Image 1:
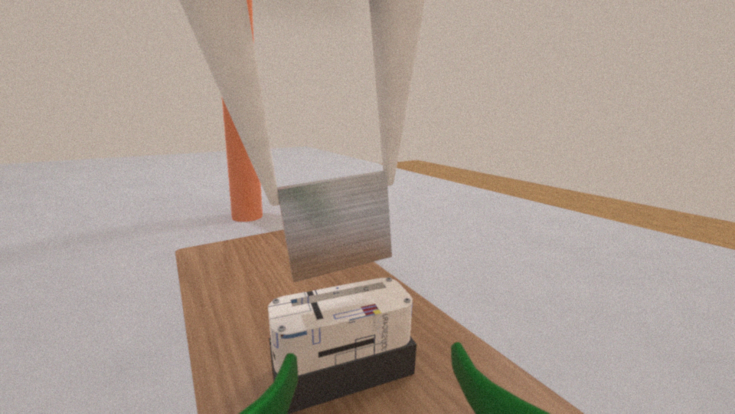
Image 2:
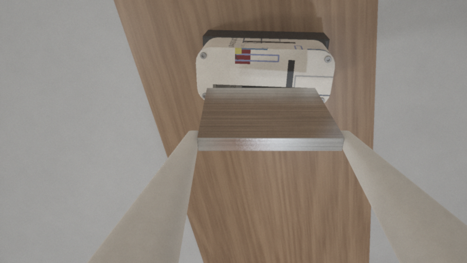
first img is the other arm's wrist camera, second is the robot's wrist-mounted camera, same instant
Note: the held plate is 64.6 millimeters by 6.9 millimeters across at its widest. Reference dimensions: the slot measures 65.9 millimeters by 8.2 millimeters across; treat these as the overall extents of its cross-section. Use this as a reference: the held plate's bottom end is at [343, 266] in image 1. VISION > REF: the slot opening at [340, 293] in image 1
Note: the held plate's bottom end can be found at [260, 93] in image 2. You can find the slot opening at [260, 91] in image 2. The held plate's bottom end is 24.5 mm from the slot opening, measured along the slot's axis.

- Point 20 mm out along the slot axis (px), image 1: [340, 266]
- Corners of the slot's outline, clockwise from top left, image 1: [290, 299], [382, 281], [386, 287], [292, 306]
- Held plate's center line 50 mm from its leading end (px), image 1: [335, 190]
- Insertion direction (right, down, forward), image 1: [-0.02, 0.96, 0.29]
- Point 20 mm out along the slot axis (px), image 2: [259, 103]
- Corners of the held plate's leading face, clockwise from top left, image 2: [206, 87], [314, 87], [313, 98], [207, 98]
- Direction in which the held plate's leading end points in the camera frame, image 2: [0.00, -0.51, 0.86]
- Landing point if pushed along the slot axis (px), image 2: [261, 79]
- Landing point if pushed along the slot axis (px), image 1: [344, 300]
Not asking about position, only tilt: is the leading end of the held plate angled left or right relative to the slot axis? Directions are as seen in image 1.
Right
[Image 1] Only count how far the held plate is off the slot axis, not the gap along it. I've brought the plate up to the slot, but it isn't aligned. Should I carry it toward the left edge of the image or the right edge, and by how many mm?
The left edge, 2.4 mm
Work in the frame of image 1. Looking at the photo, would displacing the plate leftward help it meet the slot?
Yes
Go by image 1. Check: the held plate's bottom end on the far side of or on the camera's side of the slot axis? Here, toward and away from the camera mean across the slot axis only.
Camera's side
